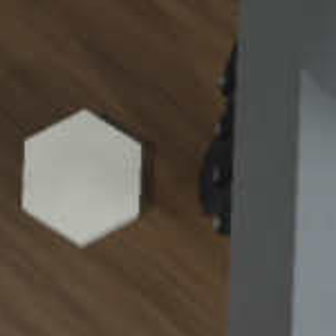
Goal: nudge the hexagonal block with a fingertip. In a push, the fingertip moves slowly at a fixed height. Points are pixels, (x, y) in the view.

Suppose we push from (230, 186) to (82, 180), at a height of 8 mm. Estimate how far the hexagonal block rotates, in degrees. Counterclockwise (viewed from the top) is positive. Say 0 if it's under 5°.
0
